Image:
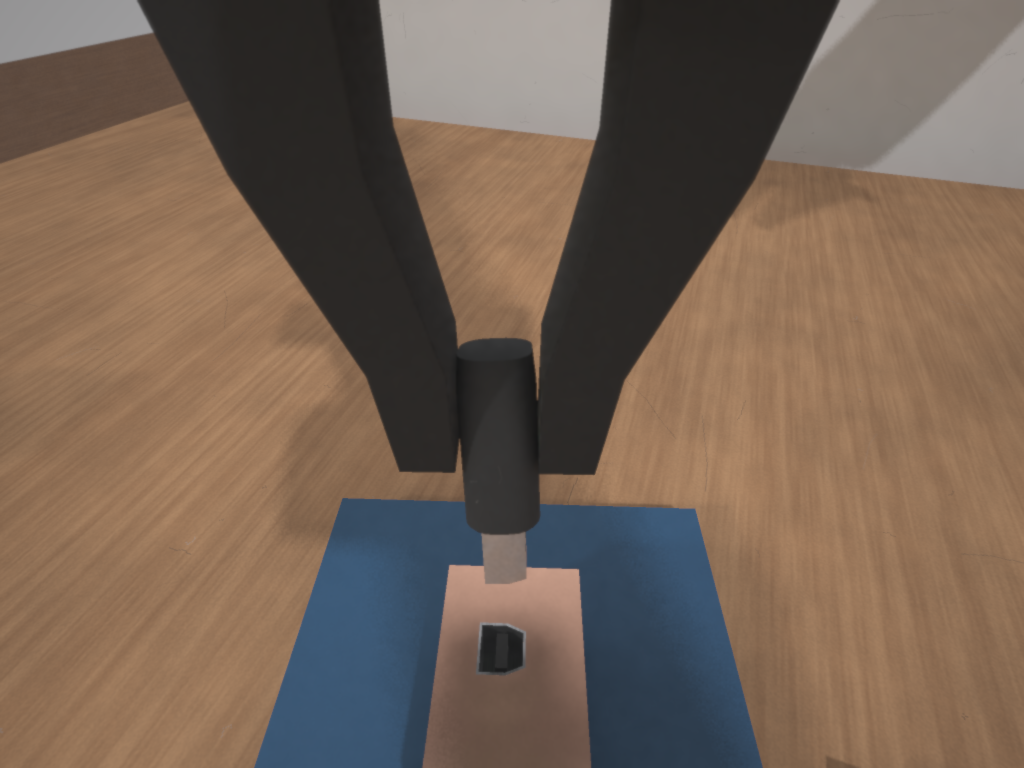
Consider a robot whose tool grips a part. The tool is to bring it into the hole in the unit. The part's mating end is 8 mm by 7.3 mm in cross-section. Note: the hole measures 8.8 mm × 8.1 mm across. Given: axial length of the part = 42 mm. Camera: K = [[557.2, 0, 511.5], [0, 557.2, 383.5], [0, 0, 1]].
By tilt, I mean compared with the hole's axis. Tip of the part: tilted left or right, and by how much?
Right by 2°

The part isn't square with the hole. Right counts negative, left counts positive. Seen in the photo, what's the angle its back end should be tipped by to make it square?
-2°

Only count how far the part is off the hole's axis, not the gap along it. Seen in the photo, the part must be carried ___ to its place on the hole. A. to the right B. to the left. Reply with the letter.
B

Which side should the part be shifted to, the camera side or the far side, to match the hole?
The camera side, 8 mm.

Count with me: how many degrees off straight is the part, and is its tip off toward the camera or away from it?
21 degrees, toward the camera.

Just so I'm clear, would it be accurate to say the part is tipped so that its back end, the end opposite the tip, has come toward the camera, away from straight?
No

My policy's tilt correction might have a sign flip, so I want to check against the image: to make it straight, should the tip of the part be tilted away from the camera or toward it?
The tip should be tilted away from the camera.
